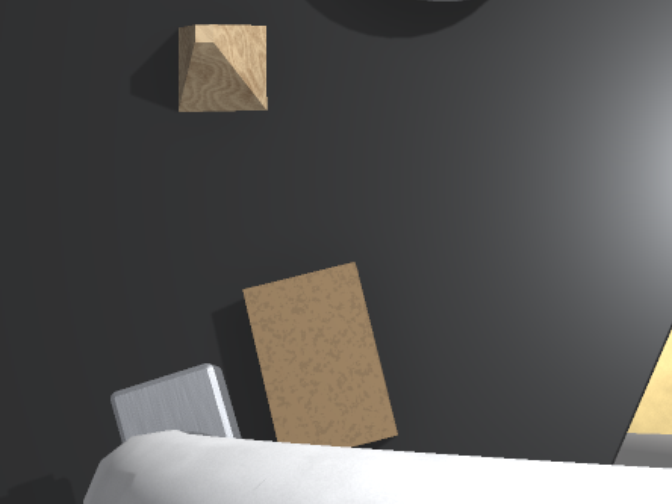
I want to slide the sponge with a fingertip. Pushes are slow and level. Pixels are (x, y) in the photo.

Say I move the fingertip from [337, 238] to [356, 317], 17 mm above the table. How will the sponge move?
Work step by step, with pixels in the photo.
In the photo, it goes mostly down.
The center of mass is at [321, 363].
The push's line passes right of the center of mass.
Pushing down, right of the center of mass, turns it clockwise.
Answer: It slides, and turns clockwise by about 20° (seen from above).
